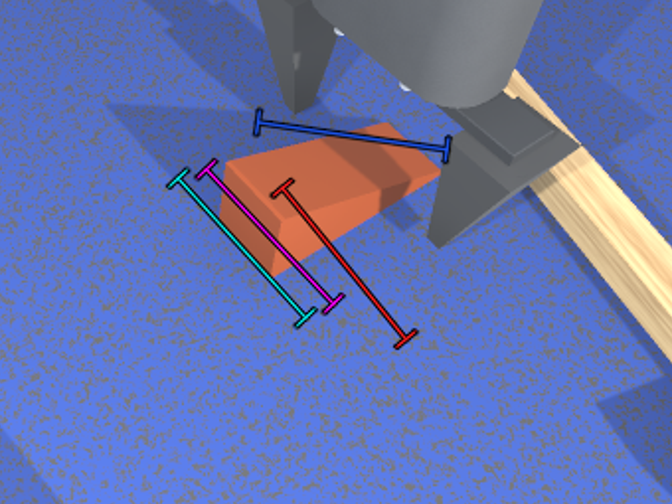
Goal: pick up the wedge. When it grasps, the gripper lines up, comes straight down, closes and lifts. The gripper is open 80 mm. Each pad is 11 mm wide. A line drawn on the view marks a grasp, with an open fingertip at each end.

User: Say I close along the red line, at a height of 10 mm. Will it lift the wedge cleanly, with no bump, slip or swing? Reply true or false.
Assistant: false
